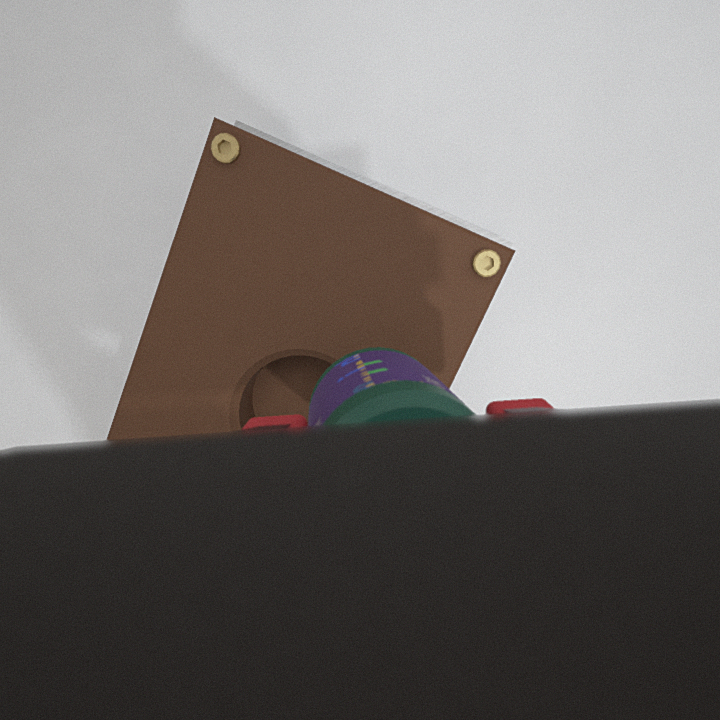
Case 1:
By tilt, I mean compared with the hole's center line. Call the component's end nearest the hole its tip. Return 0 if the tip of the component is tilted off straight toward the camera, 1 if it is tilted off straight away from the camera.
1
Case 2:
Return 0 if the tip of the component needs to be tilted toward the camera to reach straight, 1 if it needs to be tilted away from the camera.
0
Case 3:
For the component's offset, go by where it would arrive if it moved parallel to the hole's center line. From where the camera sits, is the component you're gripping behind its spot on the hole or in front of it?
In front
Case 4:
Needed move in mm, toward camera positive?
-11.2 mm
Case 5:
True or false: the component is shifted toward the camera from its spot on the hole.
True
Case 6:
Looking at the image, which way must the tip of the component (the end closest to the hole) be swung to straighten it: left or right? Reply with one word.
right
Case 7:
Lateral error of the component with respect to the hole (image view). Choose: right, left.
Right
